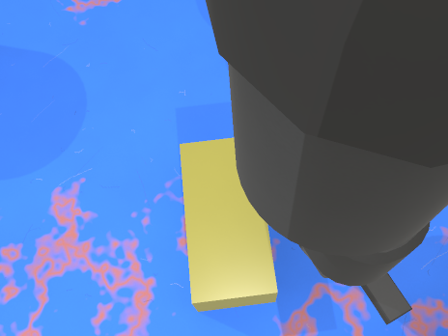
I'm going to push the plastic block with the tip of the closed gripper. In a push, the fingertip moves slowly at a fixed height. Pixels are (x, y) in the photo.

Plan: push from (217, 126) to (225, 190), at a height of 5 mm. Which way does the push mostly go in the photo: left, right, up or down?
down

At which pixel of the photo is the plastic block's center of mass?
(226, 221)

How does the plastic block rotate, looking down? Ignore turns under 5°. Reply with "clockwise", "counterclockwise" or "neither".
neither
